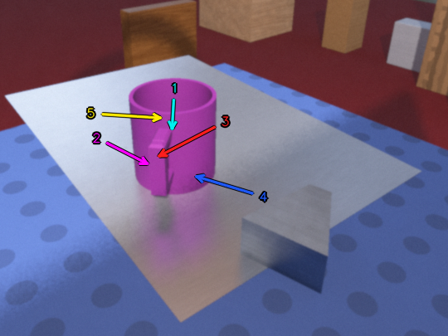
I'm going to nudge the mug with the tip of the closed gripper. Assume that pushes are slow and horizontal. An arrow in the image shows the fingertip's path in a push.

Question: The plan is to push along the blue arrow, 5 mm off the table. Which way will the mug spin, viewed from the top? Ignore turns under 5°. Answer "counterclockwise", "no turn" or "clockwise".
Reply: no turn
